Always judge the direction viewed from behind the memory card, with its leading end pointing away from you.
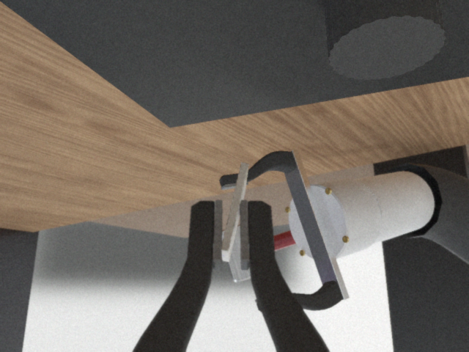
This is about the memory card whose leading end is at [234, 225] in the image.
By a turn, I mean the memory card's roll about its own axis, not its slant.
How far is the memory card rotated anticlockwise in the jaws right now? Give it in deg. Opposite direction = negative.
-13.1
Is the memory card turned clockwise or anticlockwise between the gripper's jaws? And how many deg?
13.1° clockwise
